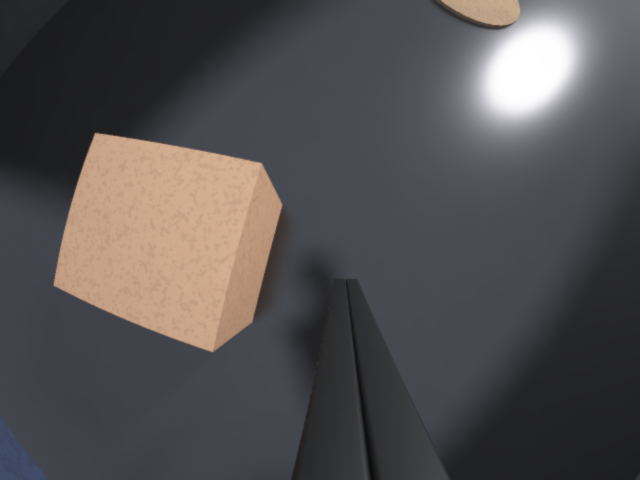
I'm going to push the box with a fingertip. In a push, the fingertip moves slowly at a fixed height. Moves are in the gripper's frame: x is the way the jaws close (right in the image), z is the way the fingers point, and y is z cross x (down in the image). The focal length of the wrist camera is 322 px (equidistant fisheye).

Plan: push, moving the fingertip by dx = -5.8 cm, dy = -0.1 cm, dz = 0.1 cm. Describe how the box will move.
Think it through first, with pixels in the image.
The push goes from (344, 293) to (186, 286).
In the image, it goes mostly left.
The center of mass is at (176, 239). Projected to the push's height, it's at (147, 232).
The push's line passes below the center of mass.
Pushing left, below the center of mass, turns it clockwise.
Answer: It slides, and turns clockwise by about 10° (seen from above).
